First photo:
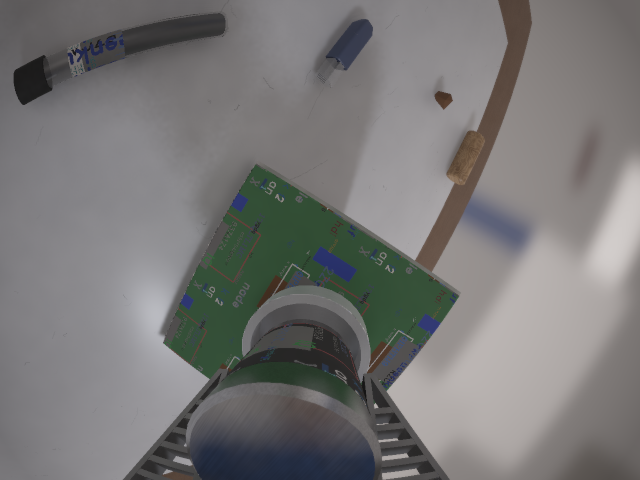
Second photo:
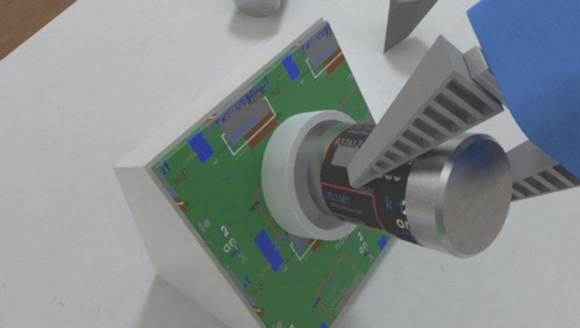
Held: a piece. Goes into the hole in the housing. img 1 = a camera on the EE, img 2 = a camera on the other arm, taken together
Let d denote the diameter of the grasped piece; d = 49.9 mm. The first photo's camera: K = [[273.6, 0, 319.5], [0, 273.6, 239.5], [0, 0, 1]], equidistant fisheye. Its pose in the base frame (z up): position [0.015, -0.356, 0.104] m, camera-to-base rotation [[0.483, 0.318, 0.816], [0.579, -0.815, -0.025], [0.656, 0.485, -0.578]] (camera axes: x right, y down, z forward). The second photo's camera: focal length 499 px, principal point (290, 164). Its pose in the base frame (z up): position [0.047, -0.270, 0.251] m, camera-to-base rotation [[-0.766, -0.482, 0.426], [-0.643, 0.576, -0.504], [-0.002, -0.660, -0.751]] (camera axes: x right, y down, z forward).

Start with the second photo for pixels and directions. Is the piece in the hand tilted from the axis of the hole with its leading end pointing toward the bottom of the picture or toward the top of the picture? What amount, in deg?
7.6 degrees up
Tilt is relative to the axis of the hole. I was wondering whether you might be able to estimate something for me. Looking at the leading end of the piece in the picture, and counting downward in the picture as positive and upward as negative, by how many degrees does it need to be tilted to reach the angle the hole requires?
+7.6°
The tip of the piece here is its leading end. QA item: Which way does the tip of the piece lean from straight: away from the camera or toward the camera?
The tip leans 6.1° away from the camera.
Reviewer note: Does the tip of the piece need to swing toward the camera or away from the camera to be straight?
The tip needs to swing 6.1° toward the camera.
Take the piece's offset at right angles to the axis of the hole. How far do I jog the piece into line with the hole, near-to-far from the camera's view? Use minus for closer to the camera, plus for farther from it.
-1 mm
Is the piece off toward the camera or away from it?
away
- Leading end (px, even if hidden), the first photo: (303, 365)
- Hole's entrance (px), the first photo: (304, 356)
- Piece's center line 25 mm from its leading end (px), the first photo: (298, 385)
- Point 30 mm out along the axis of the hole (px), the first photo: (295, 388)
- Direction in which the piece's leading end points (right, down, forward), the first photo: [0.02, 0.10, 1.00]
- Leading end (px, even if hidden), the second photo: (342, 170)
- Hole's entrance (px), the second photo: (334, 175)
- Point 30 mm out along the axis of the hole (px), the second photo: (380, 175)
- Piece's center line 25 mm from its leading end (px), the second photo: (378, 177)
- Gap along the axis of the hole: 5 mm
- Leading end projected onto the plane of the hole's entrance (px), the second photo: (335, 170)
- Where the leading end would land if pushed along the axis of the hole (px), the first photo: (304, 361)
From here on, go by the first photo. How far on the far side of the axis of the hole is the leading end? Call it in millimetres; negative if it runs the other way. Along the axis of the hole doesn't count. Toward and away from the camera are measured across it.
3
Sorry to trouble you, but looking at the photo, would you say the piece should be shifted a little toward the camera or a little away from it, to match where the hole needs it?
toward
